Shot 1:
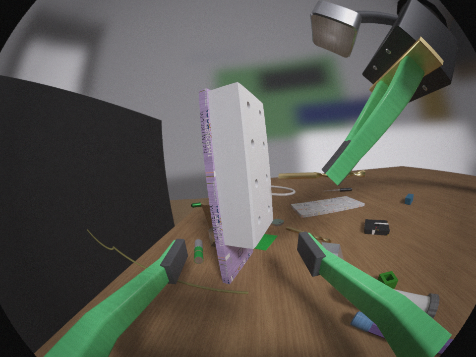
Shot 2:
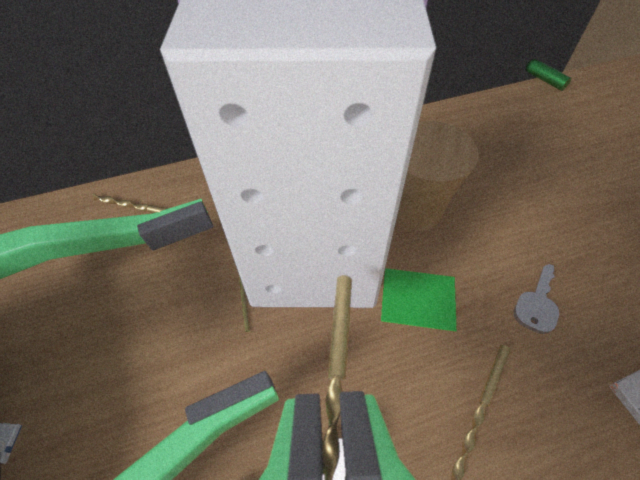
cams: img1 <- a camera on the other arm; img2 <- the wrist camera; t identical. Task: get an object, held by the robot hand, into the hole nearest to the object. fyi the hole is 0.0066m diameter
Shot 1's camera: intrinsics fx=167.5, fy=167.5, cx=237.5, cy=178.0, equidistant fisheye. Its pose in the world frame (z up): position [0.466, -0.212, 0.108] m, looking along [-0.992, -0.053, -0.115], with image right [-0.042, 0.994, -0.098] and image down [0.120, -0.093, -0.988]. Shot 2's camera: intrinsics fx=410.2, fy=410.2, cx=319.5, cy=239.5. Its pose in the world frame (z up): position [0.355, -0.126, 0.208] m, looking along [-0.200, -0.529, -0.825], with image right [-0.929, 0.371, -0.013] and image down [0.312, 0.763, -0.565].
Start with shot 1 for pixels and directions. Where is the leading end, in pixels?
[279, 176]
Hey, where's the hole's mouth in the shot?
[266, 177]
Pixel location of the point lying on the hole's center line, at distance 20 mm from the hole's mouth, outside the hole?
[289, 176]
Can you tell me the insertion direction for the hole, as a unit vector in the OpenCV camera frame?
[-0.90, 0.04, 0.43]
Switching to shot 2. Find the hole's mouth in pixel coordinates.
[347, 250]
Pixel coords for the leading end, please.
[344, 278]
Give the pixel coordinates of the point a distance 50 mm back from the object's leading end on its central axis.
[331, 446]
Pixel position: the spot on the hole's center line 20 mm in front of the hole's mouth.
[349, 303]
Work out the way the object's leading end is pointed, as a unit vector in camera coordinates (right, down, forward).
[0.10, -0.82, 0.56]
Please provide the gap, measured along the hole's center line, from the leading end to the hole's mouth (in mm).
11.3 mm
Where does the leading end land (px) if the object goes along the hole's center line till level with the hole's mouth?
[343, 249]
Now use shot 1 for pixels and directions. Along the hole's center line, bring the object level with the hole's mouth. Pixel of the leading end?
[266, 176]
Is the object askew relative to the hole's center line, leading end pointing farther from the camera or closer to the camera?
Farther
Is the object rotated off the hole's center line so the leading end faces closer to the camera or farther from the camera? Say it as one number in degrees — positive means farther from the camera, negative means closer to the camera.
5
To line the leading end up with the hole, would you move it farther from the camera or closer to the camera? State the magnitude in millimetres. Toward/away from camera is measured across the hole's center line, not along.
Farther, 1.4 mm
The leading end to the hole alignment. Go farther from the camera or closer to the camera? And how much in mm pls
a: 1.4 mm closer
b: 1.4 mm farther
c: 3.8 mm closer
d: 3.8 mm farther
b
